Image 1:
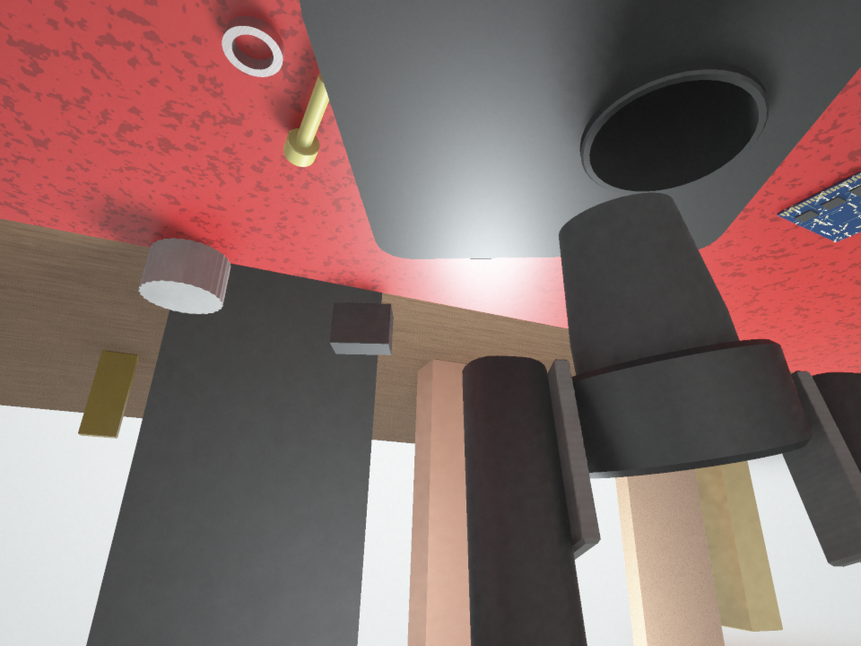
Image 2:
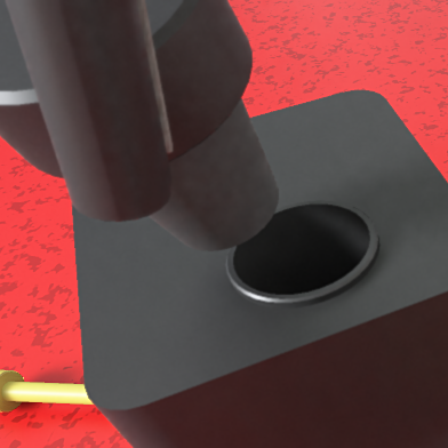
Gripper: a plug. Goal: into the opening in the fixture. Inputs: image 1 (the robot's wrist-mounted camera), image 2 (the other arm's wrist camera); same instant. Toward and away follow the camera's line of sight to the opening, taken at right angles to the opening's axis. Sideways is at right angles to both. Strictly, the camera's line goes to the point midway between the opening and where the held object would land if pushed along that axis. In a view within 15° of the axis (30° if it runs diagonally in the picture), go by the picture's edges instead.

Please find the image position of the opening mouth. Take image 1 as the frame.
[669, 143]

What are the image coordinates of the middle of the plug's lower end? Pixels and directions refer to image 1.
[614, 221]

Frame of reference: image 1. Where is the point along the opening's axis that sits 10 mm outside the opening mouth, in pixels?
[679, 192]

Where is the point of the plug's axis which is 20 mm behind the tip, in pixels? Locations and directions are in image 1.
[644, 327]

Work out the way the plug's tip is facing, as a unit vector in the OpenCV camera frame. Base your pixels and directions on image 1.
[-0.17, -0.95, 0.25]

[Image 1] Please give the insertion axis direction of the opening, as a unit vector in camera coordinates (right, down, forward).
[0.03, -0.92, 0.39]

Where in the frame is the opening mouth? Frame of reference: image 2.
[302, 246]

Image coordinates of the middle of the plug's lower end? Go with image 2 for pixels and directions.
[225, 205]

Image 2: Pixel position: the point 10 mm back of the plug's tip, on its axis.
[197, 168]

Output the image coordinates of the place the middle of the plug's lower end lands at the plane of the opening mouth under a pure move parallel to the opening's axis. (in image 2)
[241, 240]

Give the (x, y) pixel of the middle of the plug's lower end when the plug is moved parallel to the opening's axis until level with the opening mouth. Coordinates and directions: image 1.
[609, 183]

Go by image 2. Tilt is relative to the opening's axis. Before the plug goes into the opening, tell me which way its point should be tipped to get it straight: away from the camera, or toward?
Toward

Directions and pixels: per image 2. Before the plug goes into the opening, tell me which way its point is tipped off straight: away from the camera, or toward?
Away

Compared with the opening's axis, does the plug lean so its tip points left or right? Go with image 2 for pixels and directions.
right

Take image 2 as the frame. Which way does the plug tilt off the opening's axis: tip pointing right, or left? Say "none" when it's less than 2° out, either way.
right

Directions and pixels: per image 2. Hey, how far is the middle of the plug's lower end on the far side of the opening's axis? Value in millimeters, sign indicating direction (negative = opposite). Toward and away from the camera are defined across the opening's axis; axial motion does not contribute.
7.6

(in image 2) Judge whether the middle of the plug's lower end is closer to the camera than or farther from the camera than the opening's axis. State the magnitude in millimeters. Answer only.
7.6 mm farther

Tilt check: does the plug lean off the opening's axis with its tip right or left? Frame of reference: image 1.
left
